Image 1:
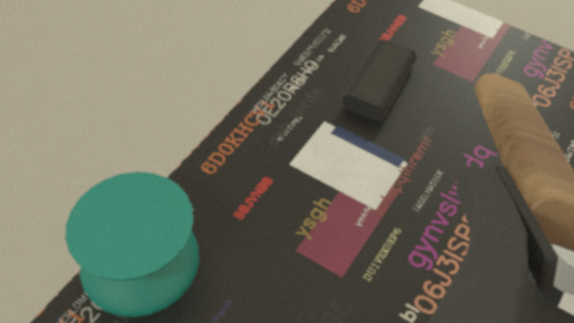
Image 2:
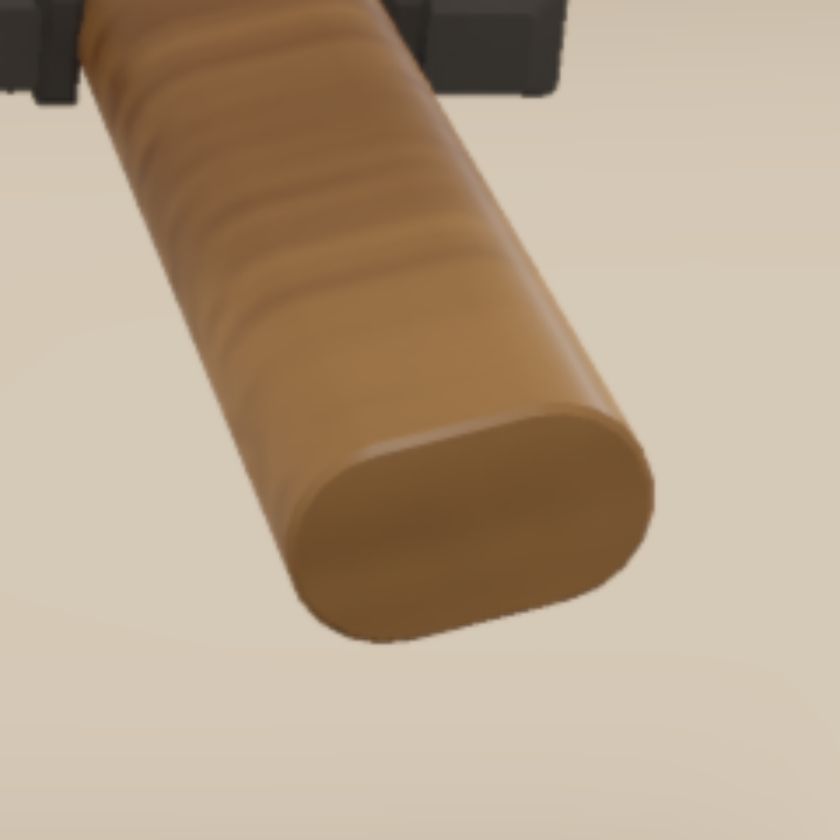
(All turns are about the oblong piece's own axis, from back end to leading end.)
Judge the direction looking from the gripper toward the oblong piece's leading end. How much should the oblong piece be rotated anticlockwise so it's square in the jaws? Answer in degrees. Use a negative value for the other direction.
15

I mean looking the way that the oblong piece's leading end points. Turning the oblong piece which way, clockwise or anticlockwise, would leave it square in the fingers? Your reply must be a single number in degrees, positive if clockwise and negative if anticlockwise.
-15

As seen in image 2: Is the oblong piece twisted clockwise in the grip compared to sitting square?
no

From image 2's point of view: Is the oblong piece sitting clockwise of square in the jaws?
no
